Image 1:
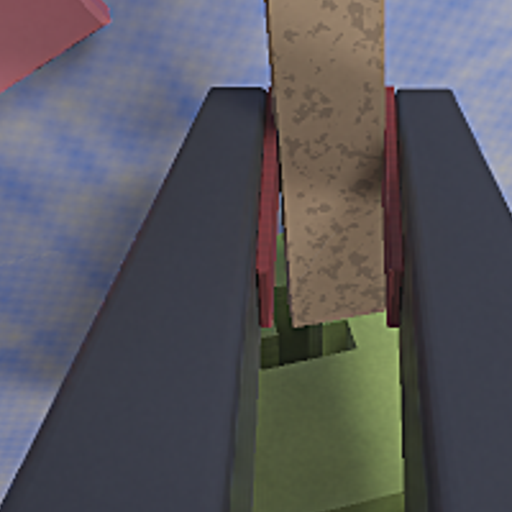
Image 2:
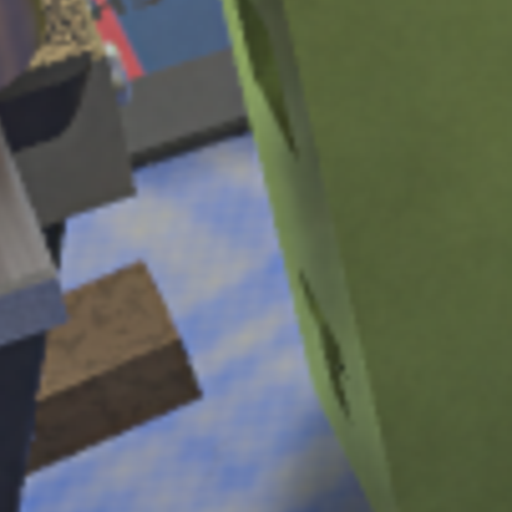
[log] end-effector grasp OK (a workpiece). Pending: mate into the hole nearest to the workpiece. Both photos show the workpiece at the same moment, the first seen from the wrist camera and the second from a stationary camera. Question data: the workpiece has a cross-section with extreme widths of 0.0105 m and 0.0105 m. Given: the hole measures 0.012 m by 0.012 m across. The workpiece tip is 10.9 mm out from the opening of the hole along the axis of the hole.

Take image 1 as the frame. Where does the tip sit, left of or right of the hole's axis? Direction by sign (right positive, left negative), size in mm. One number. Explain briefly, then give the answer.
Tip at (330, 288), hole at (297, 321)
Gap along the axis ≈ 10.9 mm
Pushed straight in, it lands at (330, 345)
Its miss has a component of 32.6 px right
Scale that way ≈ 8.17 px/mm
Offset = 32.6 / 8.17 = 4.0 mm
Answer: 4.0
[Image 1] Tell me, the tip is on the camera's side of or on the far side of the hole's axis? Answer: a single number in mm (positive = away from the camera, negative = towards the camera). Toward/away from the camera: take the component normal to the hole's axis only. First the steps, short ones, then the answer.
Image 1: tip at (330, 288), hole at (297, 321)
Image 2: tip at (180, 339), hole at (330, 356)
Let g be the gap along the axis, d the offset away from image 1's camera, and s the offset to the right in image 1
s ≈ 4.0 mm
In image 1 it looks 3.6 mm out along the axis: 0.61 g + 0.79 d - 0.02 s = 3.6
In image 2 it looks 10.8 mm out along the axis: 0.99 g + 0.09 d + 0.06 s = 10.8
Solving: g = 11.0 mm, d = -3.8 mm
Answer: -3.8
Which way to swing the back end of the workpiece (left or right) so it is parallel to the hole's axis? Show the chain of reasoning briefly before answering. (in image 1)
Tip at (330, 288)
30 mm back along its center line: (320, 72)
If it were straight, that would be at (332, 90)
The difference has a component of 11.0 px left
At about 10.28 px/mm, that's 11.0 / 10.28 = 1.1 mm
Its back end leans asin(1.1 / 30) = 2° that way, so its tip points right
Answer: right
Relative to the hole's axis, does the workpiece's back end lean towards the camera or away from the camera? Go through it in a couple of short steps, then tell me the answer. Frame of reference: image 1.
If it were straight, the workpiece would be seen about 39° from end-on
It's seen about 45° from end-on
Its back end leans 45 - 39 = 6° away from the camera, so its tip points towards the camera
Answer: away
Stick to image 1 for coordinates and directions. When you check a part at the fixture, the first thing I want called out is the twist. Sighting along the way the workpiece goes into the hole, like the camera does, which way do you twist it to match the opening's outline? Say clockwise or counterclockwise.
counterclockwise
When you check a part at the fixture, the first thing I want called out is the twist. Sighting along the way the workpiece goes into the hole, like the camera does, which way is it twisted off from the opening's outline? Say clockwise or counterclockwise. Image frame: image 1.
clockwise
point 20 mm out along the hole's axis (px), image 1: (294, 210)
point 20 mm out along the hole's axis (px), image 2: (90, 441)
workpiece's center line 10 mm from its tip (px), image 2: (61, 391)
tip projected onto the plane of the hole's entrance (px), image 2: (310, 294)
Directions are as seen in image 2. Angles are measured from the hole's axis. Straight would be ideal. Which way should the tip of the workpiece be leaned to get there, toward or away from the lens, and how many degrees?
Away from the lens, 3°
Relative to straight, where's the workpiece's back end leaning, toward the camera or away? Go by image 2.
It's leaning away from the camera.
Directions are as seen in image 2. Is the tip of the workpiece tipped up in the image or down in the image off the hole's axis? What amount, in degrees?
up, 5°
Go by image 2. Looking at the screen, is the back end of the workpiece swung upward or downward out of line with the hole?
downward
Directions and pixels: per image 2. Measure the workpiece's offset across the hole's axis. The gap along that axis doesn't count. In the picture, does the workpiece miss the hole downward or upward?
It misses upward in the picture.
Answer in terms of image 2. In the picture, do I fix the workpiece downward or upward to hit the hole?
Fix it downward in the picture.
